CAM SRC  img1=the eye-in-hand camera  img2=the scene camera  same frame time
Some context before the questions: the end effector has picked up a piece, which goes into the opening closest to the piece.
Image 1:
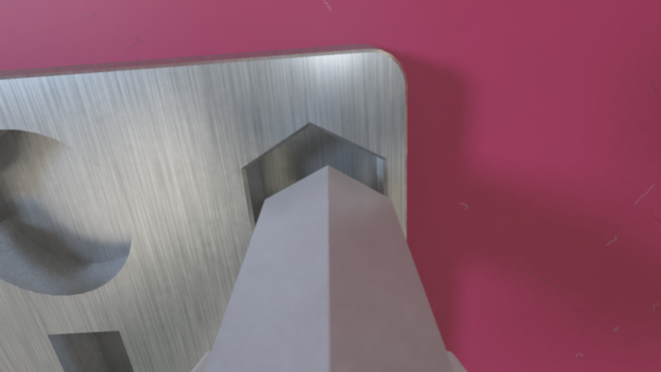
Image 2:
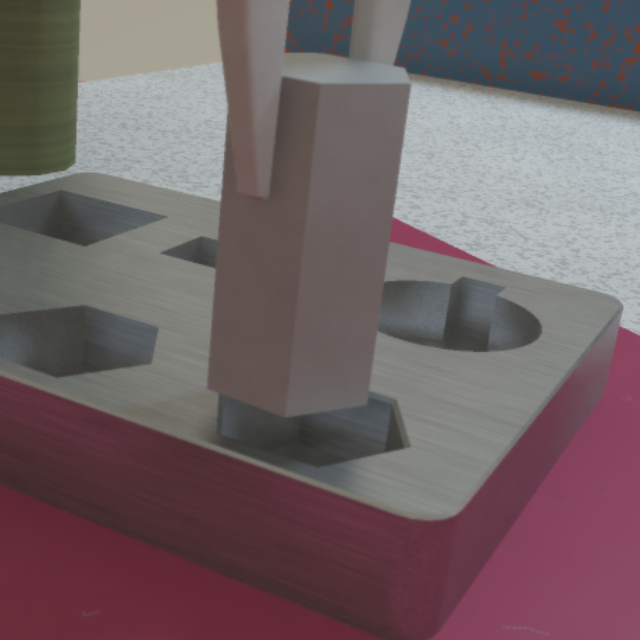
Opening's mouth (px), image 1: (317, 202)
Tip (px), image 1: (328, 231)
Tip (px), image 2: (288, 377)
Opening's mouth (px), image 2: (311, 415)
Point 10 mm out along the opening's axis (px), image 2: (316, 371)
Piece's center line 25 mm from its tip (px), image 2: (300, 263)
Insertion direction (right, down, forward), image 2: [-0.09, 0.92, 0.38]
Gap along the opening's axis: 8.1 mm
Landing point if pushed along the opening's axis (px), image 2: (284, 413)
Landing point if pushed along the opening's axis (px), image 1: (328, 217)

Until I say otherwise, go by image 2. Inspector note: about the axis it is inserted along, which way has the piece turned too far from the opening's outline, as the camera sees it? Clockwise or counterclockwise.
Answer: clockwise

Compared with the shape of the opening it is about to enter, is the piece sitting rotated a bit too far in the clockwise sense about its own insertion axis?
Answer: Yes

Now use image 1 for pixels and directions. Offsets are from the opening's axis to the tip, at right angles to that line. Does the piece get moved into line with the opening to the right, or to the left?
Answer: left

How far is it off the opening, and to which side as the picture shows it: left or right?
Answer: 3.3 mm to the right

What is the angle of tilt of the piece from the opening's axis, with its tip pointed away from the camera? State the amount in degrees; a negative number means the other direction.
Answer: 0
